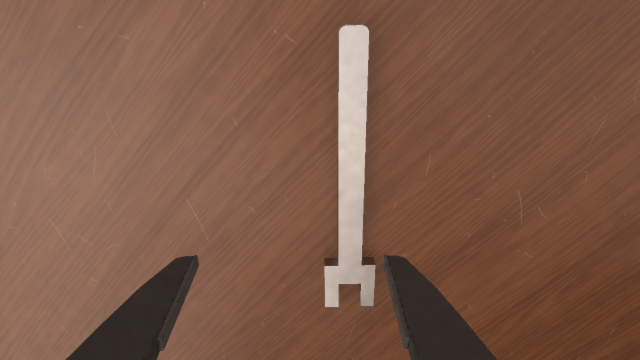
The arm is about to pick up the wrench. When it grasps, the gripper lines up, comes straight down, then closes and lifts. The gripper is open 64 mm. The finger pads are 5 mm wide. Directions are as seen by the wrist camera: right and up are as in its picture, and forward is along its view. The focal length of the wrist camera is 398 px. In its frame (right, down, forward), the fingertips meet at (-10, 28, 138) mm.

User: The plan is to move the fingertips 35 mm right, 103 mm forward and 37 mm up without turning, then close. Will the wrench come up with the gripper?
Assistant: Yes.
